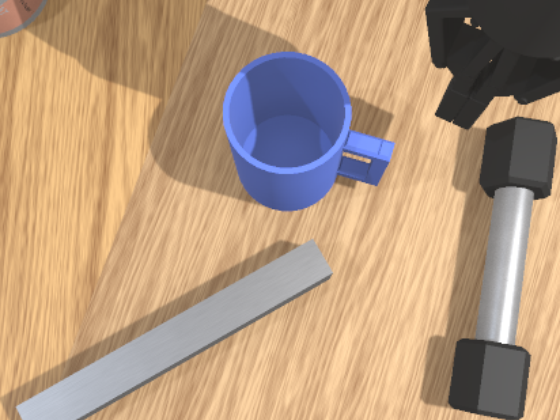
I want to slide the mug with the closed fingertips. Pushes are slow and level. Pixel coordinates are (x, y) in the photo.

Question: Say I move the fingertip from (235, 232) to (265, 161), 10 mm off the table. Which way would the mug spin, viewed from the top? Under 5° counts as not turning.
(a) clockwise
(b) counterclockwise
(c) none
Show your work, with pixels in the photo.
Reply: In the photo, it goes mostly up.
The center of mass is at (296, 145). Projected to the push's height, it's at (296, 159).
The push's line passes left of the center of mass.
Pushing up, left of the center of mass, turns it clockwise.
Answer: a
